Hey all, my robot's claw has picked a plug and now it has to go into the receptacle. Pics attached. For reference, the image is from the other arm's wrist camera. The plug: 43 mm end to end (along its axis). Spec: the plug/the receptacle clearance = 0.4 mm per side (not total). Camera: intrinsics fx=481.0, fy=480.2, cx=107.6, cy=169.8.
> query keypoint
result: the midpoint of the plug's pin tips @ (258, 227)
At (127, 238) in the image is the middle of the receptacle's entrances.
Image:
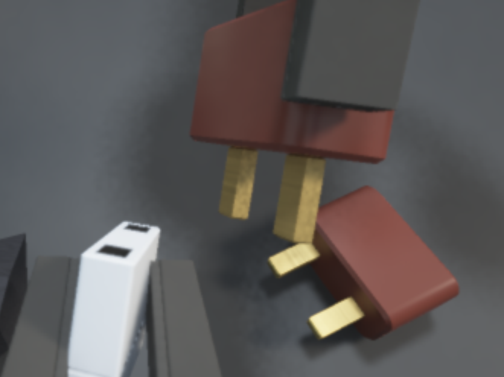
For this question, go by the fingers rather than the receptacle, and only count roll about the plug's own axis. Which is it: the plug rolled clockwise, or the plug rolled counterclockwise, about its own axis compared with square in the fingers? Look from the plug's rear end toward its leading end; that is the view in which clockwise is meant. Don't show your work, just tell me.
Counterclockwise

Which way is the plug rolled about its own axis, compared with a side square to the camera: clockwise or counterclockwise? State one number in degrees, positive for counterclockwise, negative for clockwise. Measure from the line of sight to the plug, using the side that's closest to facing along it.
+34

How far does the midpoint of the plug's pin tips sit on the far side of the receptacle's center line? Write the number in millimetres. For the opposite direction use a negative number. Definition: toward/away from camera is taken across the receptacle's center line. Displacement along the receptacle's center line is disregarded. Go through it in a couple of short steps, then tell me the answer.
Leading end at (258, 227), receptacle at (127, 238)
Gap along the axis ≈ 2.8 mm
Pushed straight in, it lands at (256, 240)
Its miss has a component of 20.8 px away from the camera
Scale that way ≈ 0.95 px/mm
Offset = 20.8 / 0.95 = 21.9 mm
Answer: +21.9

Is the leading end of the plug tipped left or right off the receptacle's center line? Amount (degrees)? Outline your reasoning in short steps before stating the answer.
Leading end at (258, 227)
30 mm back along its center line: (281, 86)
If it were straight, that would be at (282, 86)
The difference has a component of 0.4 px left
At about 5.04 px/mm, that's 0.4 / 5.04 = 0.1 mm
Its rear end leans asin(0.1 / 30) = 0° that way
Answer: 0°

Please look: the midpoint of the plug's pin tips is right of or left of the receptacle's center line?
Right

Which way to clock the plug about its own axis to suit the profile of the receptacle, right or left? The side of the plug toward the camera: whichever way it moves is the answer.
Left

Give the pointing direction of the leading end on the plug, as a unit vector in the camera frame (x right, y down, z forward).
[-0.14, 0.99, 0.08]

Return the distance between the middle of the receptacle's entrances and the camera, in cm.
8.7 cm

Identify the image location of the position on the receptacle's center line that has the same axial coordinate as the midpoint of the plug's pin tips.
(129, 223)
